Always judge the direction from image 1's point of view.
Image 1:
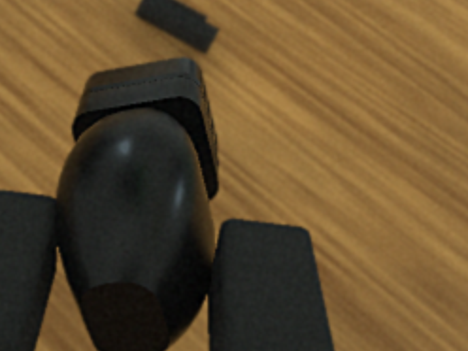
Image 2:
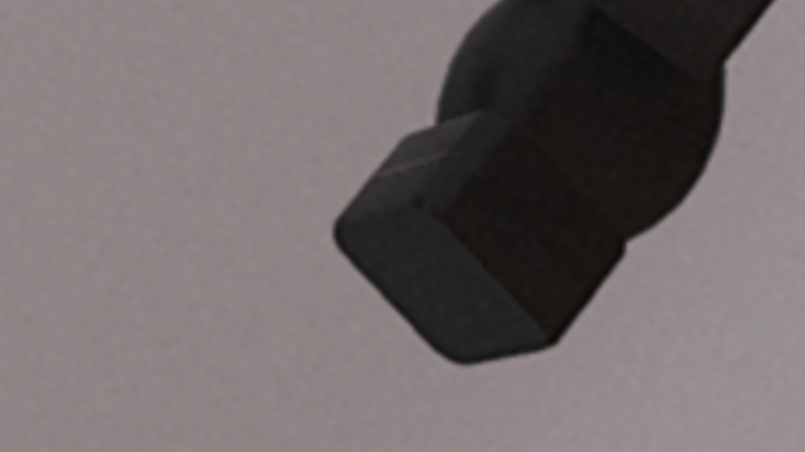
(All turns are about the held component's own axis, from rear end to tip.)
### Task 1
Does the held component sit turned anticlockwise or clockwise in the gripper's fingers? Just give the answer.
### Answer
anticlockwise
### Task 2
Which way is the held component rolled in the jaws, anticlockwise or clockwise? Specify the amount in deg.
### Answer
19.5° anticlockwise
